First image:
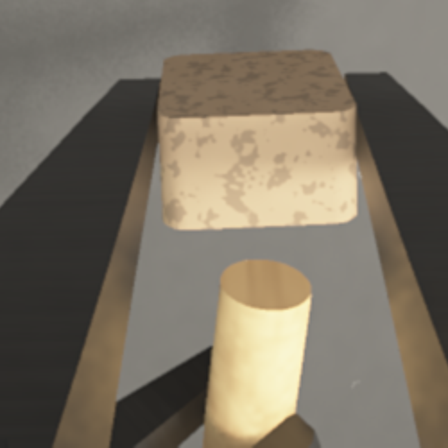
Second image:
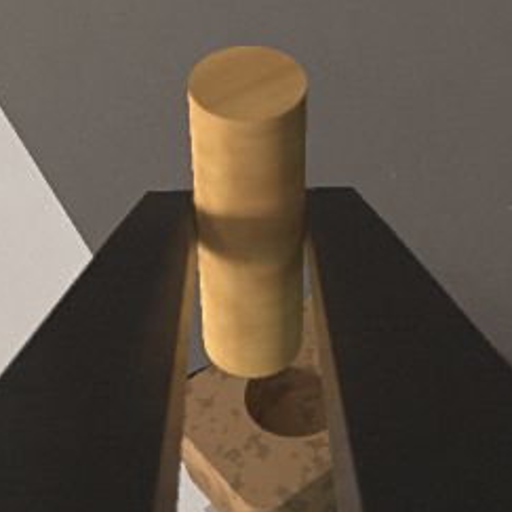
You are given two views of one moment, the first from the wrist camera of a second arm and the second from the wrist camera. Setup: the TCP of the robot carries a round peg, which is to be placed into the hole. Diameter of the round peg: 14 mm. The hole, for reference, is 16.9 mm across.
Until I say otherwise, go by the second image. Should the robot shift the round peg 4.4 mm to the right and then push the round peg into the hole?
No. Tilt the round peg's tail end 9.7° to the left and 3.7° away from the viewer, pivoting on its tip. Then make that move, and slide it straight in.
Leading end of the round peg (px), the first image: (265, 284)
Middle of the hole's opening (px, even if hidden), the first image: (254, 181)
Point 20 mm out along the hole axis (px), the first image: (258, 302)
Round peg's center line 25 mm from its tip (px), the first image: (248, 419)
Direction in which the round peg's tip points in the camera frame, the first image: [0.10, -0.95, -0.31]
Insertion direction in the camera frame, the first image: [-0.03, -0.98, -0.19]
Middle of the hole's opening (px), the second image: (299, 390)
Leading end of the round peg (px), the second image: (253, 337)
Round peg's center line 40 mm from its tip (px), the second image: (248, 127)
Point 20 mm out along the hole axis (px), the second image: (275, 301)
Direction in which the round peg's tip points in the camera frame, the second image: [0.03, 0.75, 0.66]
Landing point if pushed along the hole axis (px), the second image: (272, 402)
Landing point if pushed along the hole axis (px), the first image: (263, 191)
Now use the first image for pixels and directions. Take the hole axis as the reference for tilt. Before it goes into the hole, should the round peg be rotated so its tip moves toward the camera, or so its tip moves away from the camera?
It should be rotated so its tip moves away from the camera.
